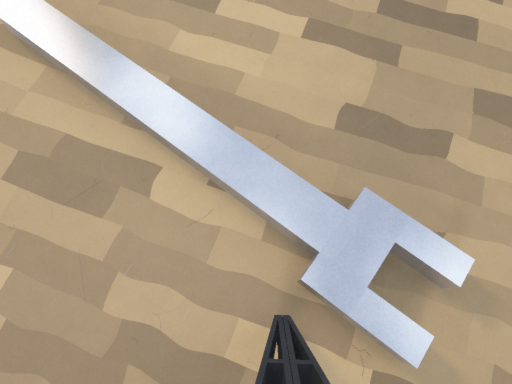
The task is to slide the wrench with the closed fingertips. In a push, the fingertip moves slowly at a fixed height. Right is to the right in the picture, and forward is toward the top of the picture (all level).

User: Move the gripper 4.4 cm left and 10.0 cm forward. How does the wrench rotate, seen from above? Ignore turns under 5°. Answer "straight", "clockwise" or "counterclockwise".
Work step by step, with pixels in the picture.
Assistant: The push goes from (281, 324) to (183, 96).
In the picture, it goes mostly up.
The center of mass is at (208, 146).
The push's line passes through the center of mass.
Pushing up, through the center of mass, slides it with almost no turn.
Answer: straight
